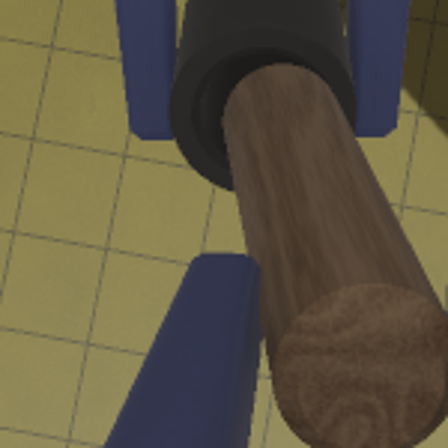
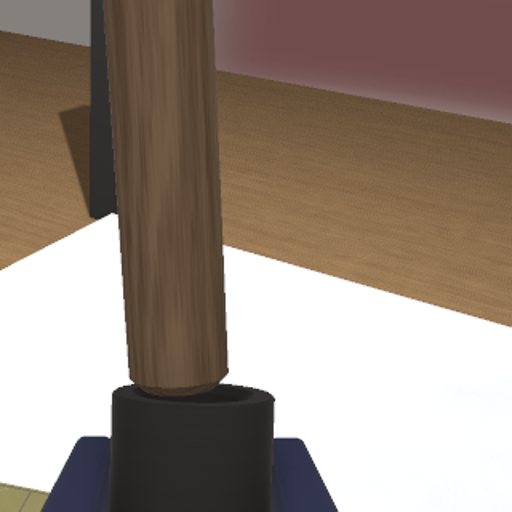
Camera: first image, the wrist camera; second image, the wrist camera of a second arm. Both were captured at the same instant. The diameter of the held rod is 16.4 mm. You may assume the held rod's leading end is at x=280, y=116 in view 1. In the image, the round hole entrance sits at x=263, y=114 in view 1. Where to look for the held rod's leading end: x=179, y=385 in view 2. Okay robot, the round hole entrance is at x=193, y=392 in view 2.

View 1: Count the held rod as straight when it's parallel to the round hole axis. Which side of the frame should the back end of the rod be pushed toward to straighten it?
Left
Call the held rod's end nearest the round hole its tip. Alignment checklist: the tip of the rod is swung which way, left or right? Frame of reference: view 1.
left
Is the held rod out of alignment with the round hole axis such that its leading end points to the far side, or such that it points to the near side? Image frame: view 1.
far side
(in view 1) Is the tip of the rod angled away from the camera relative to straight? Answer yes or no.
yes
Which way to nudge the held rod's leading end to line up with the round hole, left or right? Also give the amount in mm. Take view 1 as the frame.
left, 2.4 mm
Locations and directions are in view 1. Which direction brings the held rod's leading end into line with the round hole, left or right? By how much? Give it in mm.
left, 2.4 mm
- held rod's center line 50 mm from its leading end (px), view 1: x=324, y=246
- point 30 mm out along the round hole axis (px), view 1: x=263, y=213
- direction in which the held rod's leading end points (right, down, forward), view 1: [-0.13, -0.21, 0.97]
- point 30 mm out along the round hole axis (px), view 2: x=199, y=210
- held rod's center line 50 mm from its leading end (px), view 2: x=161, y=70
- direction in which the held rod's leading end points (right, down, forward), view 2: [0.05, 0.98, 0.19]
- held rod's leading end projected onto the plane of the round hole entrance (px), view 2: x=179, y=392
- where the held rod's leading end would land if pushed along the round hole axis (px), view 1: x=280, y=113
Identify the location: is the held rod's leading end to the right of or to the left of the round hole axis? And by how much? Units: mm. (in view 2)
left, 2.4 mm
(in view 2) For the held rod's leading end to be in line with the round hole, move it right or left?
right
